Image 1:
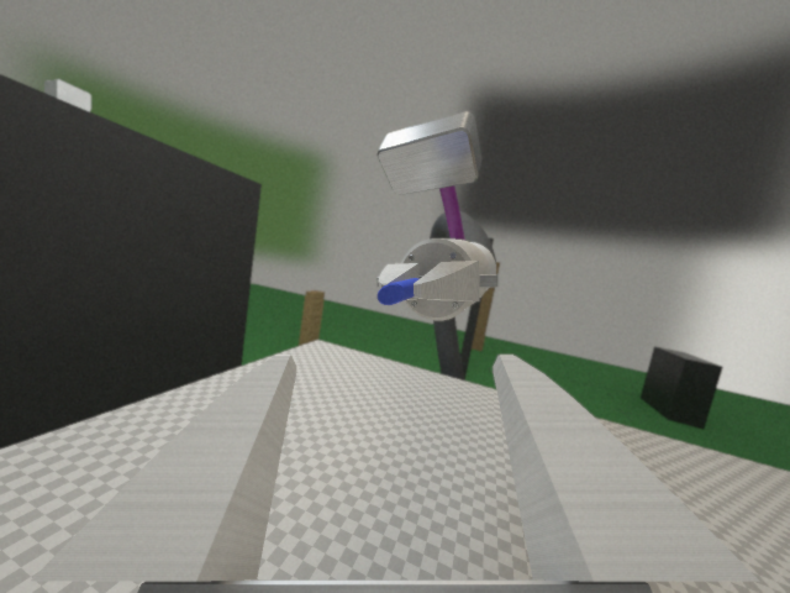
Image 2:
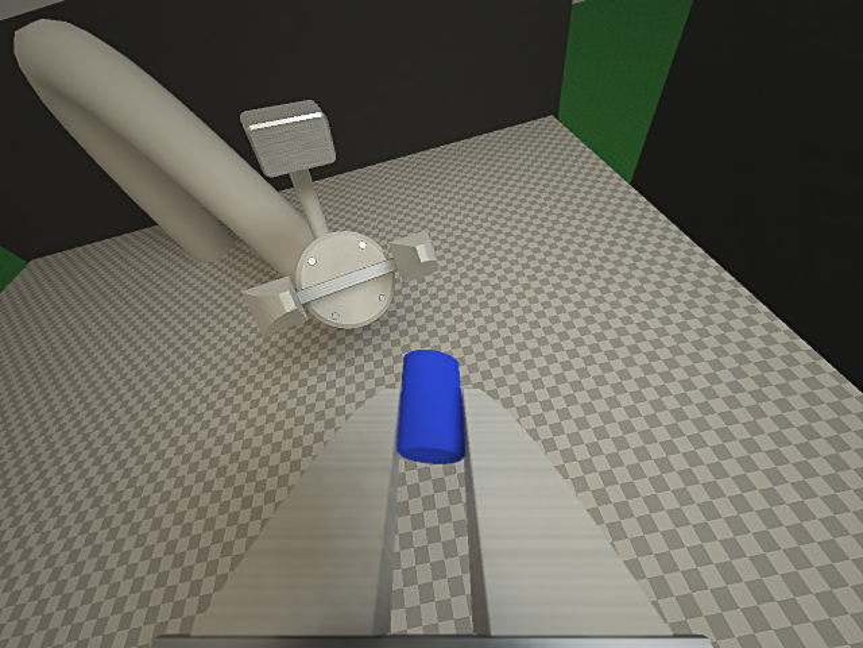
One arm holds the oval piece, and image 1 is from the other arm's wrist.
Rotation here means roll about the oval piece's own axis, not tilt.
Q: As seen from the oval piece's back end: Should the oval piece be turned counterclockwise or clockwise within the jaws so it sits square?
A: counterclockwise

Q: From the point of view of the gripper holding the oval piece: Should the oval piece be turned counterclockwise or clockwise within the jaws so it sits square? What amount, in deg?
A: counterclockwise, 18°

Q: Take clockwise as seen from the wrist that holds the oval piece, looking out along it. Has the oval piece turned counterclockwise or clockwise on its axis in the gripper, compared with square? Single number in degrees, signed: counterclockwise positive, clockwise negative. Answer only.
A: -18

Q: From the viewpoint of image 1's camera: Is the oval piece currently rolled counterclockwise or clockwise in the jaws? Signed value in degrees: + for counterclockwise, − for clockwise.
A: 18
